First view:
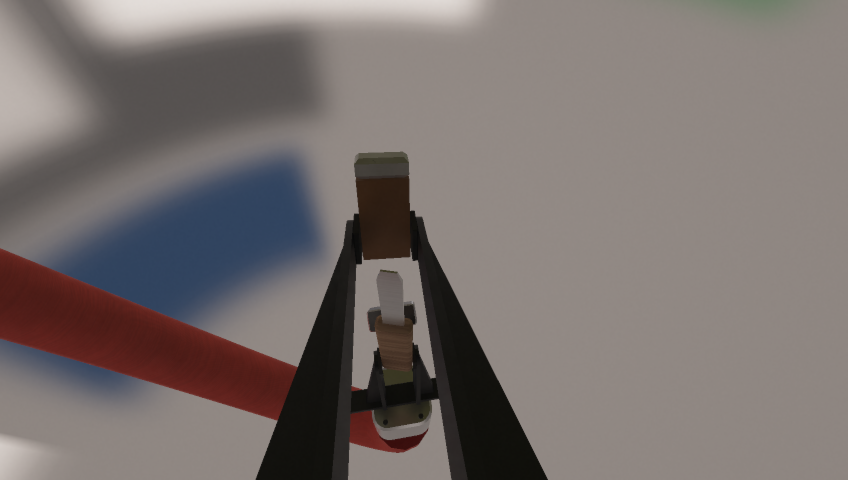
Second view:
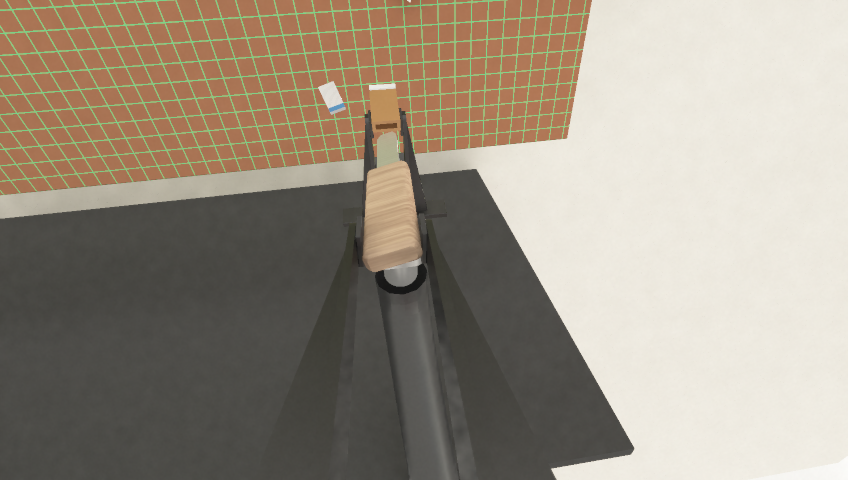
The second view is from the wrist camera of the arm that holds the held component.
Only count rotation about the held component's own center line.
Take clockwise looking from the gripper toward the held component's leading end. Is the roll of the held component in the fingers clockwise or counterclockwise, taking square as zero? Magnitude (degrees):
17° counterclockwise
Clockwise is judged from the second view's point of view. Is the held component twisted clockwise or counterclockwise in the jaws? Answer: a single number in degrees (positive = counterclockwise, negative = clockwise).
17
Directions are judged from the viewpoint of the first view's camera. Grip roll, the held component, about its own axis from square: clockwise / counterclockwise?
Clockwise
